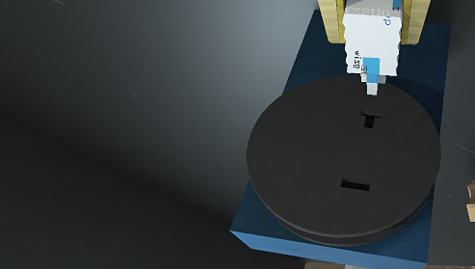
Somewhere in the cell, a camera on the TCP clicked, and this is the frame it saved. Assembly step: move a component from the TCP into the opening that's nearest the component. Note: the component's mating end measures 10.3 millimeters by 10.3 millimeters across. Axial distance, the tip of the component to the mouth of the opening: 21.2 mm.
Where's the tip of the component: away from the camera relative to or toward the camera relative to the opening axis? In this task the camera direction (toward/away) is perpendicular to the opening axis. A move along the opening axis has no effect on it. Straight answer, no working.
toward

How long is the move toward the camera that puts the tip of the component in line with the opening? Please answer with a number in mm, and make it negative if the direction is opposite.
-2.0

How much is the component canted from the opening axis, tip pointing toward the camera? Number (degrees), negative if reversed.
0.0
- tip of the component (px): [372, 86]
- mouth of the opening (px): [369, 119]
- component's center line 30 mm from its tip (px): [373, 7]
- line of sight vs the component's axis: 48.8°
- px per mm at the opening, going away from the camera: 1.6
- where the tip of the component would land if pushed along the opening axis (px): [372, 122]
